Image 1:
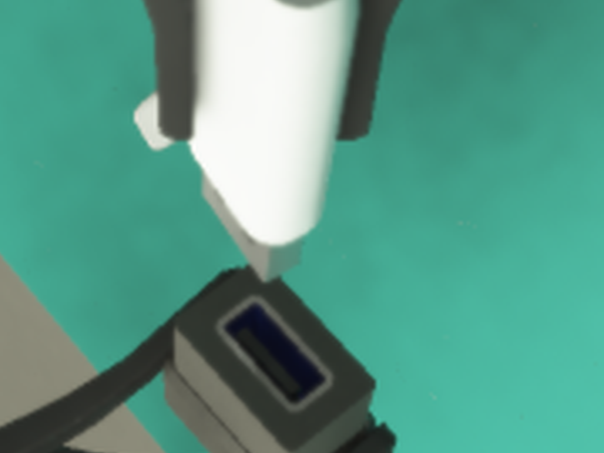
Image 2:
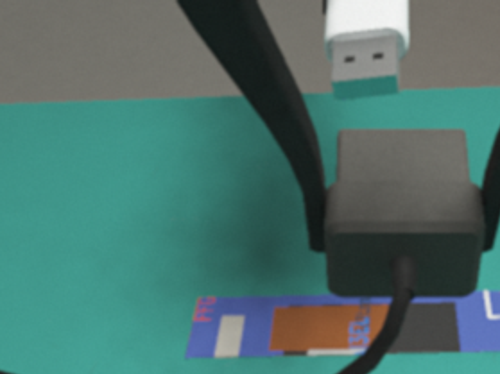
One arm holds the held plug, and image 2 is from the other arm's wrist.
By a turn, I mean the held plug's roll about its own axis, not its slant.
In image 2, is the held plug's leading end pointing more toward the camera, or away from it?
toward
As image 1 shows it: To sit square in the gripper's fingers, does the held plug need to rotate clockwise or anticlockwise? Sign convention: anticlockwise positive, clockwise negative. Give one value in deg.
-32
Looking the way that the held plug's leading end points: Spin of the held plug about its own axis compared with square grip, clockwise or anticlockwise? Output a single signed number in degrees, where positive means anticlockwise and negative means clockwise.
32
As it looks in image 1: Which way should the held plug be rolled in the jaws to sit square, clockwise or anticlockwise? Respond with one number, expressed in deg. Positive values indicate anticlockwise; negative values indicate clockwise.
-32
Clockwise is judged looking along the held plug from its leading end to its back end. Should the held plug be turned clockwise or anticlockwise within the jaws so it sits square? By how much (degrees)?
32 degrees anticlockwise
